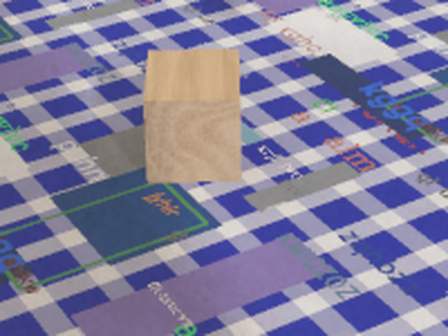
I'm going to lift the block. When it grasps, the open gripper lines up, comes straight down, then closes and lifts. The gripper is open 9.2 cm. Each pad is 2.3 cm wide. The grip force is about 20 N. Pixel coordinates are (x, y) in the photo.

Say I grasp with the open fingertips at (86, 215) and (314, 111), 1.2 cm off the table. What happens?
It slips out as the fingers close.
